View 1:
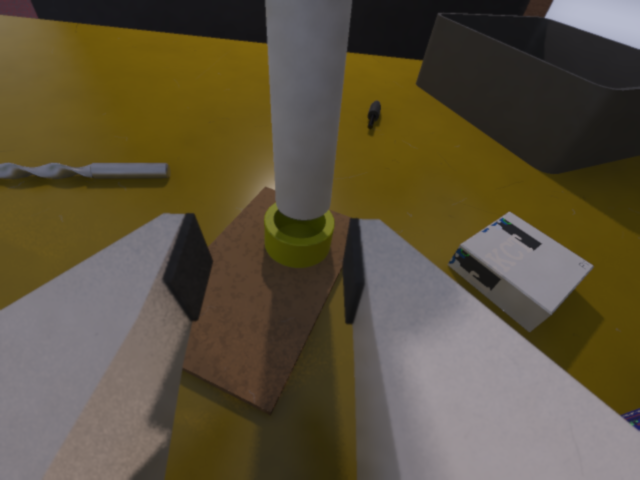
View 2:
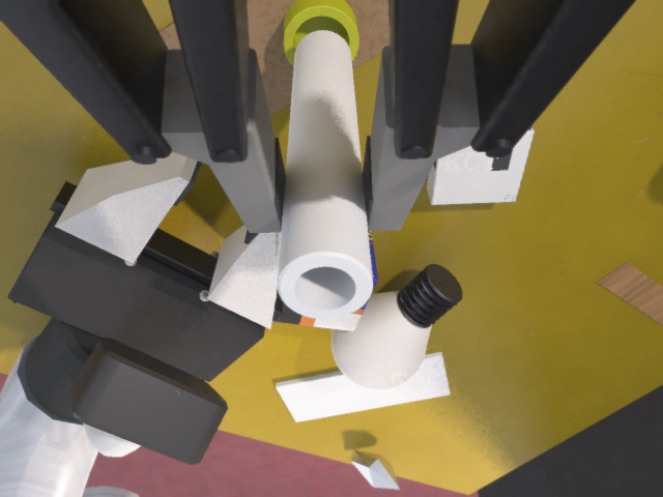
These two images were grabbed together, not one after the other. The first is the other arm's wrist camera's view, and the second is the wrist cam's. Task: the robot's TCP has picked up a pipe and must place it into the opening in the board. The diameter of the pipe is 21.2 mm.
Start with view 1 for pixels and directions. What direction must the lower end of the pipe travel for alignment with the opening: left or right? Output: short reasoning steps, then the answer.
Tip at (303, 201), opening at (299, 219)
Gap along the axis ≈ 10.1 mm
Pushed straight in, it lands at (301, 220)
Its miss has a component of 1.7 px right
Scale that way ≈ 2.43 px/mm
Offset = 1.7 / 2.43 = 0.7 mm
Final answer: left

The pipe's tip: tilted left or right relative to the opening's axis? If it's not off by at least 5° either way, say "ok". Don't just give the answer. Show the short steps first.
Tip at (303, 201)
50 mm back along its center line: (307, 59)
If it were straight, that would be at (317, 61)
The difference has a component of 10.1 px left
At about 3.63 px/mm, that's 10.1 / 3.63 = 2.8 mm
Its rear end leans asin(2.8 / 50) = 3° that way, so its tip points right
Final answer: ok

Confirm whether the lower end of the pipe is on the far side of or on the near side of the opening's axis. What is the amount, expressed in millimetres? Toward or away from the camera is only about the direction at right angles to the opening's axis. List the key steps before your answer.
View 1: tip at (303, 201), opening at (299, 219)
View 2: tip at (322, 58), opening at (321, 43)
Let g be the gap along the axis, d the offset away from view 1's camera, and s the offset to the right in view 1
s ≈ 0.7 mm
In view 1 it looks 7.0 mm out along the axis: 0.73 g + 0.68 d = 7.0
In view 2 it looks 5.1 mm out along the axis: 0.43 g - 0.67 d + 0.61 s = 5.1
Solving: g = 10.1 mm, d = -0.5 mm
Final answer: 0.5 mm to the near side

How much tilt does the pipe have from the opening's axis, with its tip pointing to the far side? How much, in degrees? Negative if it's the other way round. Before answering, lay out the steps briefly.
If it were straight, the pipe would be seen about 50° from end-on
It's seen about 51° from end-on
Its rear end leans 51 - 50 = 1° to the far side, so its tip points to the near side
Final answer: -1
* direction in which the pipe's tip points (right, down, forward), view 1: [-0.06, 0.70, 0.71]
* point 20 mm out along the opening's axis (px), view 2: (323, 68)
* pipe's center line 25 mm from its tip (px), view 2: (323, 89)
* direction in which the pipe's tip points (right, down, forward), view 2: [-0.01, -0.66, 0.75]
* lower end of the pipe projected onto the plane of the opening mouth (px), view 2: (321, 46)

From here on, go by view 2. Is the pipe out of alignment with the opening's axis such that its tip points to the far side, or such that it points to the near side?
far side
